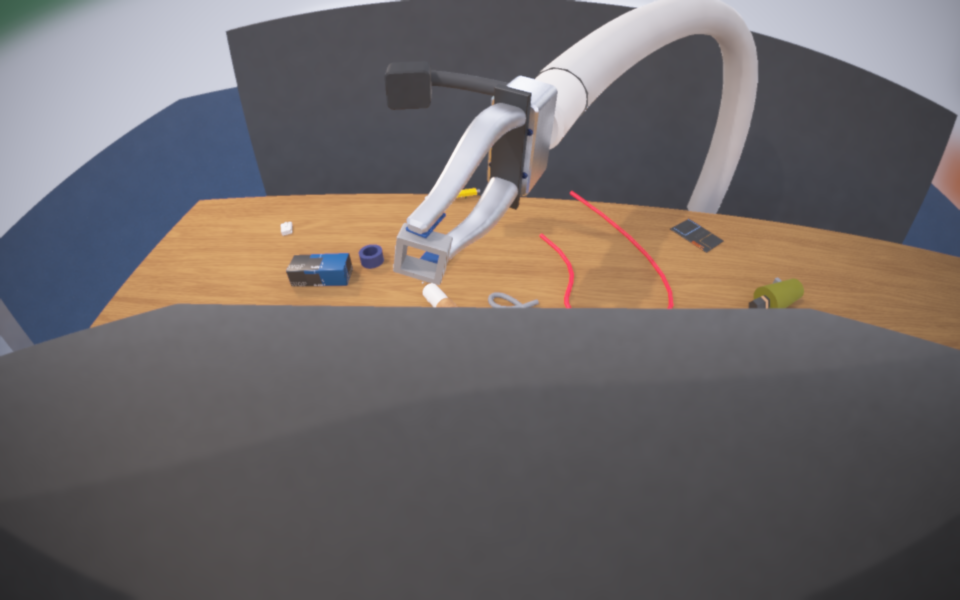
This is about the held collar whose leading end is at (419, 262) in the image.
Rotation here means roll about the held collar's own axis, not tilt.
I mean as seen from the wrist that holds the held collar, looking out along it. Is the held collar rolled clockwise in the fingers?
no
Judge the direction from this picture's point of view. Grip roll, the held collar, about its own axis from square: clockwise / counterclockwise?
clockwise
